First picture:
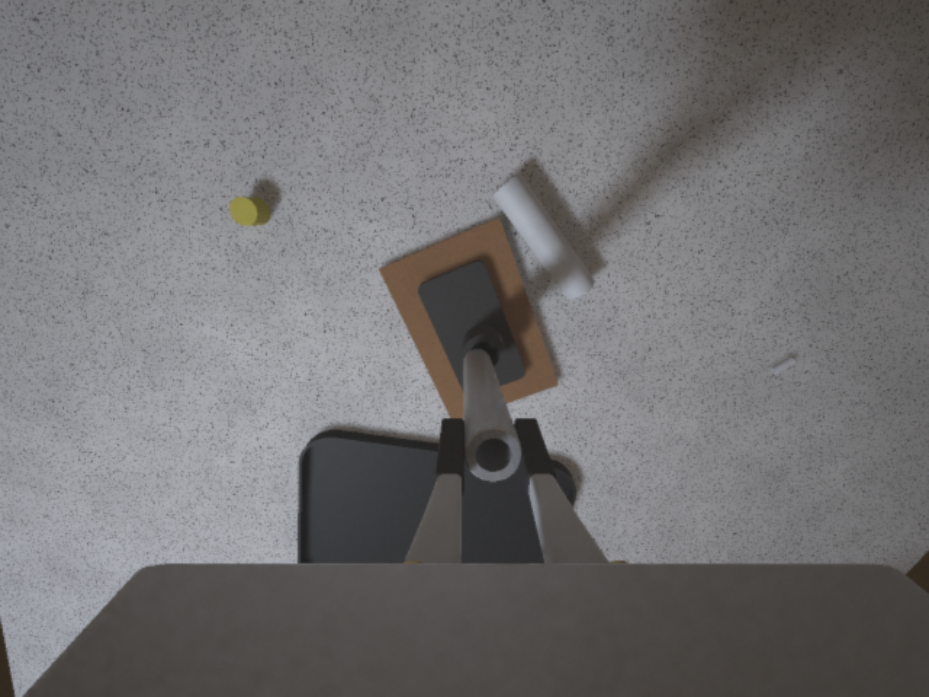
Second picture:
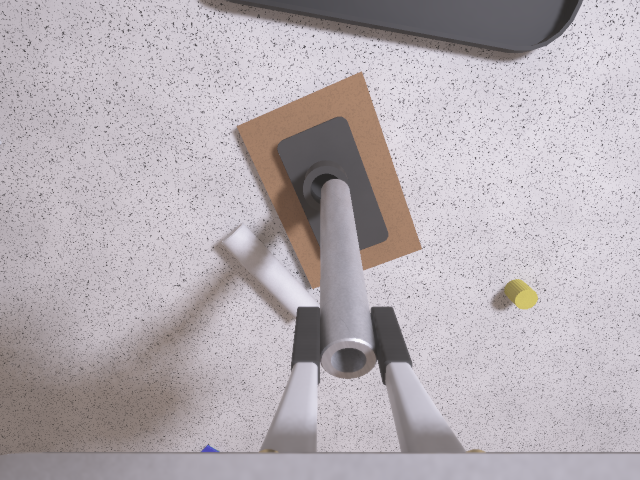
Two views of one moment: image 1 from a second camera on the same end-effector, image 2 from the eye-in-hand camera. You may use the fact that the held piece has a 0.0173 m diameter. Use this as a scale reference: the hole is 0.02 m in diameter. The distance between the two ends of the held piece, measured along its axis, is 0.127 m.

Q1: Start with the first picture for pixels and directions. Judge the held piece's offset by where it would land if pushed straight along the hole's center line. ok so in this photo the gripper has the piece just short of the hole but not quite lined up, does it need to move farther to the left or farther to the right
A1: farther to the right

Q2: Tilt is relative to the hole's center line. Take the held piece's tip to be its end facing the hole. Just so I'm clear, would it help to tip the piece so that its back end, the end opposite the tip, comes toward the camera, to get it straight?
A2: No
